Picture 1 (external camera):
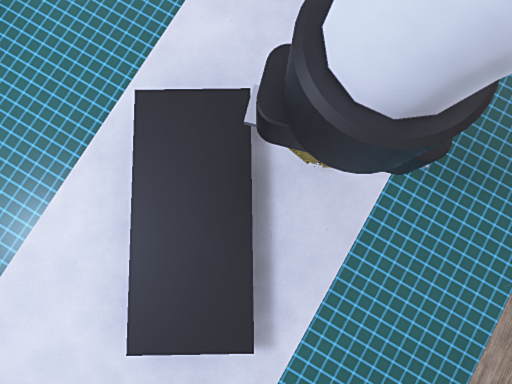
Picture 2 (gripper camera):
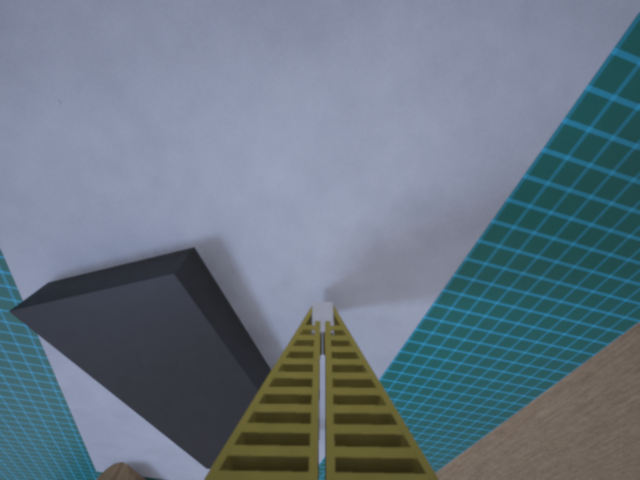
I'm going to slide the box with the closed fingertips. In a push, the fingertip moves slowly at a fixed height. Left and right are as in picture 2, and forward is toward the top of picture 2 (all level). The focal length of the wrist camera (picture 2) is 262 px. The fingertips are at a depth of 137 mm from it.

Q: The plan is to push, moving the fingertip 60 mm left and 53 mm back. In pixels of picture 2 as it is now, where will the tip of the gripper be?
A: (226, 370)

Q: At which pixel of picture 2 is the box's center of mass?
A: (202, 387)

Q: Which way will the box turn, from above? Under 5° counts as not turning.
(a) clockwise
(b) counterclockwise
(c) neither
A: c

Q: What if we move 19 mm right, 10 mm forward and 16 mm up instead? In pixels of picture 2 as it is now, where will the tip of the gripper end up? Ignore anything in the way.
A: (366, 324)

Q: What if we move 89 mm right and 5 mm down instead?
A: (489, 307)
